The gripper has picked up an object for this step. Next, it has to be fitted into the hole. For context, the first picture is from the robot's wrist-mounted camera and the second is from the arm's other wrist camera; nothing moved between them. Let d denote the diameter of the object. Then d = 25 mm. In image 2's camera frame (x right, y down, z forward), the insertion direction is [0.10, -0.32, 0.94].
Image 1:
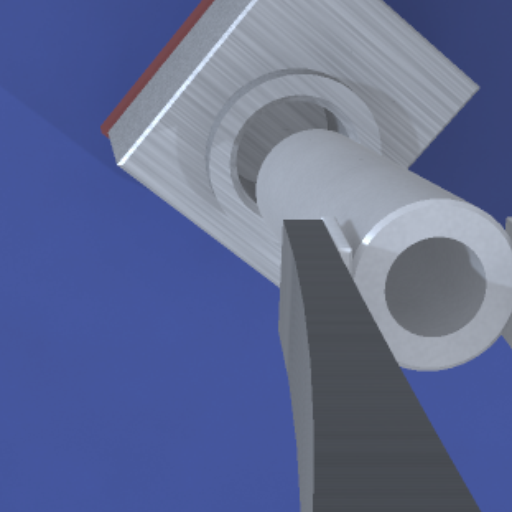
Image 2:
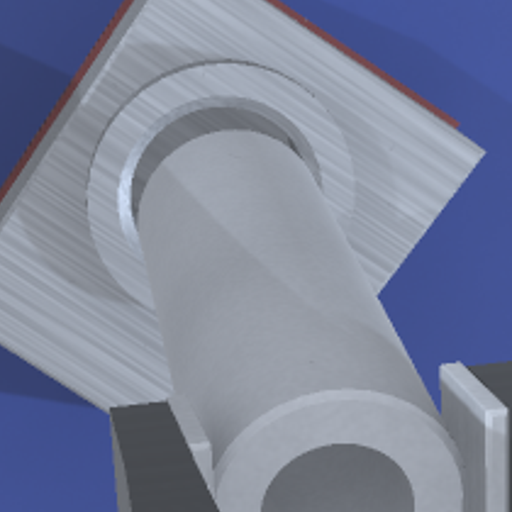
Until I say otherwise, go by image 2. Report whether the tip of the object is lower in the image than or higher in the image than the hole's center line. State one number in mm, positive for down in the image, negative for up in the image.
-1

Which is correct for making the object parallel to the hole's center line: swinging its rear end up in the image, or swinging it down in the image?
Up

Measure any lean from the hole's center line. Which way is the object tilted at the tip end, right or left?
Left
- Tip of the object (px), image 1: (315, 189)
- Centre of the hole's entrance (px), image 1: (295, 160)
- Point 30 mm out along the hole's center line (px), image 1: (329, 204)
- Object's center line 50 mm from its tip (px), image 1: (374, 237)
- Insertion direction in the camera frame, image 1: [-0.10, -0.37, 0.92]
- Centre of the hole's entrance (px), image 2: (219, 198)
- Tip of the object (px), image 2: (228, 218)
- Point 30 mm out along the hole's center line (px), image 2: (235, 239)
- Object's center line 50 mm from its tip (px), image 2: (283, 365)
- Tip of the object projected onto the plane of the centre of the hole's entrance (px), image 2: (219, 194)
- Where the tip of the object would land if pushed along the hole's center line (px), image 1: (295, 163)

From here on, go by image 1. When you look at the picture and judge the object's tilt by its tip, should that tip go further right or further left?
The tip should go further left.

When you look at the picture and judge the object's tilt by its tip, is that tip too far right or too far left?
The tip is too far right.
